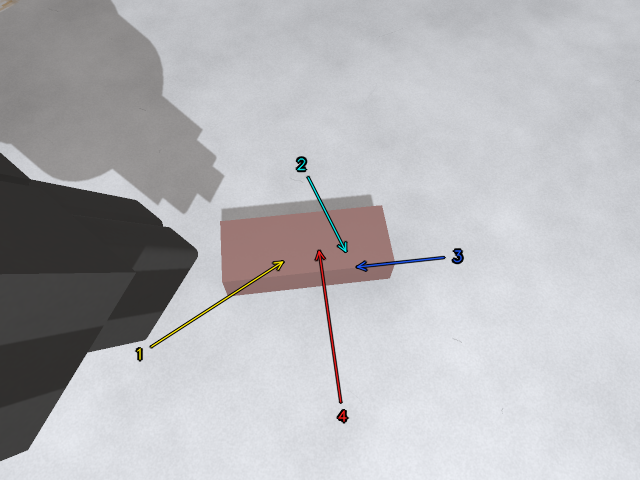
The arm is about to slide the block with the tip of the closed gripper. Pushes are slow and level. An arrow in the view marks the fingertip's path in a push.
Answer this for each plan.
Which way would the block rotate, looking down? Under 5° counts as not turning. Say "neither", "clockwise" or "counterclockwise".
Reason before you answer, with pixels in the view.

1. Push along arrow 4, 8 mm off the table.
Center of mass: (306, 250)
Path: (340, 402) to (319, 251)
Looking along the push, its line passes 5 mm right of the center of mass.
Pushing on the right turns it counterclockwise.
Answer: counterclockwise
